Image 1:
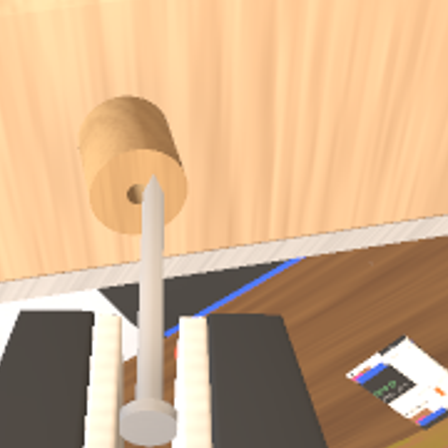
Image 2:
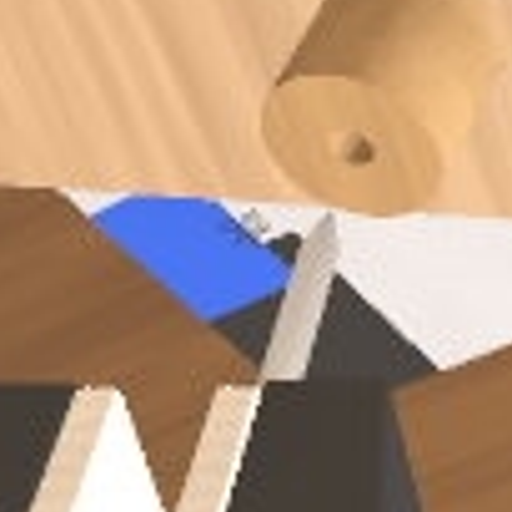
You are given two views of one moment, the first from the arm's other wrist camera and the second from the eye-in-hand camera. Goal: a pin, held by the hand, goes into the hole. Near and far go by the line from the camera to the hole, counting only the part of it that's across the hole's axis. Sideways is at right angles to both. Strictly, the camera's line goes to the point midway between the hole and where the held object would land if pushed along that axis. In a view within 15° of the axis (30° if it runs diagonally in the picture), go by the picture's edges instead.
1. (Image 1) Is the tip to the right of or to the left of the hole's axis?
Right
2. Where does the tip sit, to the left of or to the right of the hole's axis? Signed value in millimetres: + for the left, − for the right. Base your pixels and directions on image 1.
-1.7
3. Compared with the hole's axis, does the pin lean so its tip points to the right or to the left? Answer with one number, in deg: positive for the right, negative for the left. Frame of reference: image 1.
10.8
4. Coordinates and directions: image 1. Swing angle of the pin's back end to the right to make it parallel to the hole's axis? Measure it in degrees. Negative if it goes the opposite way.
10.8
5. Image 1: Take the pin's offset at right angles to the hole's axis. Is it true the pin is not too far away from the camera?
Yes
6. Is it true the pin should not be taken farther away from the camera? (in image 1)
No
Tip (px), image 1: (153,176)
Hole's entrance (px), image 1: (139,194)
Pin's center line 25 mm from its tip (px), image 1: (149,397)
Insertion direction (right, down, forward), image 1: [-0.17, -0.75, 0.64]
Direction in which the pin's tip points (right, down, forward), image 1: [0.02, -0.79, 0.62]
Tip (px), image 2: (331,211)
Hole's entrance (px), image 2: (351,147)
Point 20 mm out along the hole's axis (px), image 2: (182,459)
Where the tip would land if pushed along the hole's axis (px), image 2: (343,188)
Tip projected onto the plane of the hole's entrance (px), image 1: (150,165)
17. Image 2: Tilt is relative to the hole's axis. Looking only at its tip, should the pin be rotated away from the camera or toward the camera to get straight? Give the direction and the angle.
Toward the camera, 7.6°
